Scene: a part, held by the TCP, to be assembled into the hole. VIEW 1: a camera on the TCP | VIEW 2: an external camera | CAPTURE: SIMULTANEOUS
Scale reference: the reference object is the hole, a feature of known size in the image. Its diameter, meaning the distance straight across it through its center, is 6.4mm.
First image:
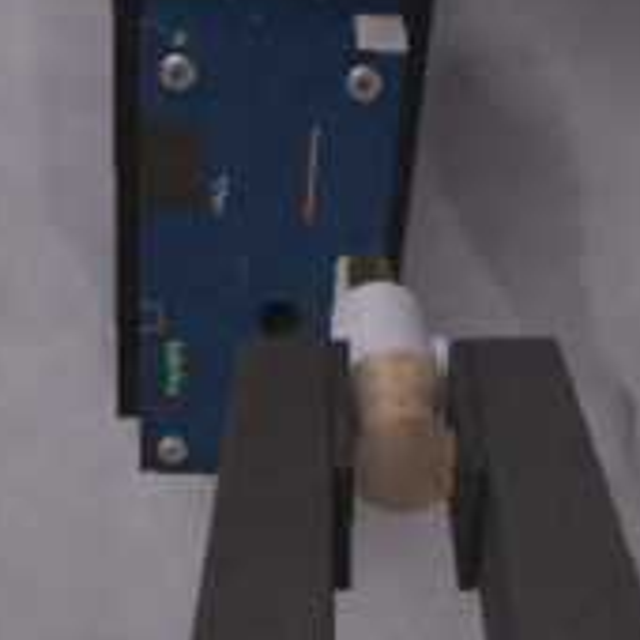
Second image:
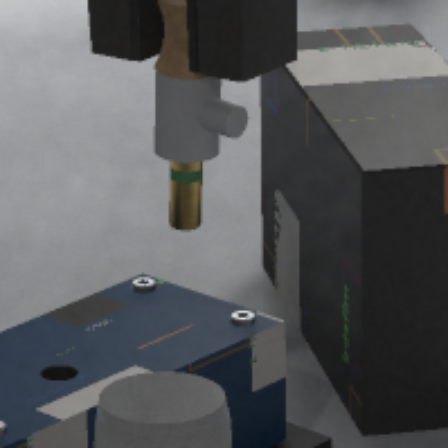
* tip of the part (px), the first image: [367, 269]
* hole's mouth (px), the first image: [280, 319]
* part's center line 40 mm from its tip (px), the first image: [403, 450]
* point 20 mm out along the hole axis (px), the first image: [279, 393]
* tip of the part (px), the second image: [184, 224]
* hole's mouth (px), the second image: [59, 373]
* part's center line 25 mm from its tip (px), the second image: [188, 92]
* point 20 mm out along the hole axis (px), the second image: [55, 268]
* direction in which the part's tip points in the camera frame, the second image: [-0.02, 0.94, 0.33]
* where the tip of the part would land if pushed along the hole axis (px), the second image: [187, 349]
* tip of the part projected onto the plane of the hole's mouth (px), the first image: [358, 188]
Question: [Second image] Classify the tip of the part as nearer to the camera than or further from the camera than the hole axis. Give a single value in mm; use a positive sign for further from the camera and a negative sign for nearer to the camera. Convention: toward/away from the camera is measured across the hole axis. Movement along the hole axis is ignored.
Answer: 9
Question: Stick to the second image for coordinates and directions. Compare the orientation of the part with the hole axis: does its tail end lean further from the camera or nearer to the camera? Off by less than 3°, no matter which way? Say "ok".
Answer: ok
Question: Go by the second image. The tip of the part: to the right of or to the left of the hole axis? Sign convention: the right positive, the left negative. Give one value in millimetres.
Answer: 23
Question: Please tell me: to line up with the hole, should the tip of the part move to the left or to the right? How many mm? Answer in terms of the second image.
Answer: left, 23 mm
